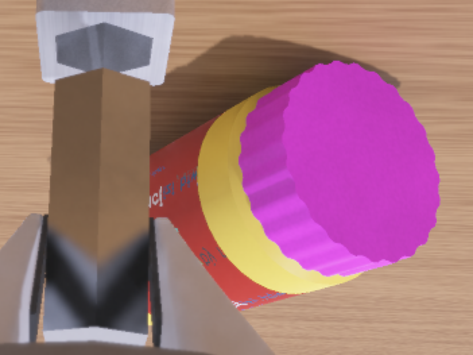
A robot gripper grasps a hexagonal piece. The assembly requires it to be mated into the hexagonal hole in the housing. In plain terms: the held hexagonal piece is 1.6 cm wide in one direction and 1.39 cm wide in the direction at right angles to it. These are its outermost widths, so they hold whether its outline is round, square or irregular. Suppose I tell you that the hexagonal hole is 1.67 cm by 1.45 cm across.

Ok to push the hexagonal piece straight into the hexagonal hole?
Yes. It's lined up and straight, so push it straight in.
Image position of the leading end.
(102, 93)
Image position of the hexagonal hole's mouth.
(103, 50)
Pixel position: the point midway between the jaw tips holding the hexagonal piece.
(98, 229)
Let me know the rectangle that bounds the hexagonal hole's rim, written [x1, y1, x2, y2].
[55, 23, 152, 75]
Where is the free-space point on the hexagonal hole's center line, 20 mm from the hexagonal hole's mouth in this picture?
(99, 173)
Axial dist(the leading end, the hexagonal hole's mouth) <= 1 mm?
no
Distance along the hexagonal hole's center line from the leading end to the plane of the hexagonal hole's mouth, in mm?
7 mm
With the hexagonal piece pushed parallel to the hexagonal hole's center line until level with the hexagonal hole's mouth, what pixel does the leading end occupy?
(103, 50)
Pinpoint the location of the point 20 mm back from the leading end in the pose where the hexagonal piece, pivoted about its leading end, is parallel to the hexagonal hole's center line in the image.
(97, 220)
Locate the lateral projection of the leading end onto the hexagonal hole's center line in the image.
(102, 93)
